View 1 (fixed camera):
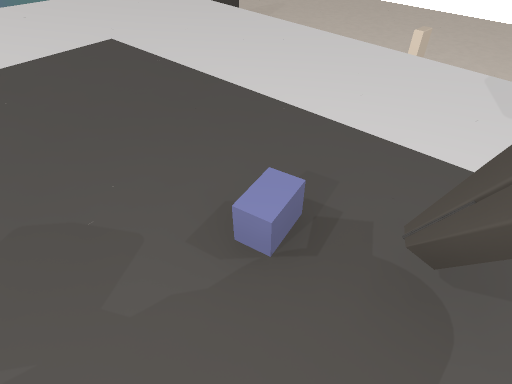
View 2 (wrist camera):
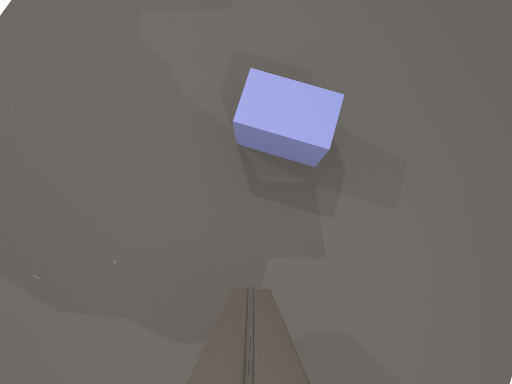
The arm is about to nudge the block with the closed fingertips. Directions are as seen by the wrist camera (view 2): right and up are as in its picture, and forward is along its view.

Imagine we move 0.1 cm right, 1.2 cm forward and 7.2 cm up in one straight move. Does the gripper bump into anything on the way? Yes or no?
Yes

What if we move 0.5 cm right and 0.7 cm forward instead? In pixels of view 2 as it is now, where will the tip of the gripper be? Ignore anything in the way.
(264, 298)
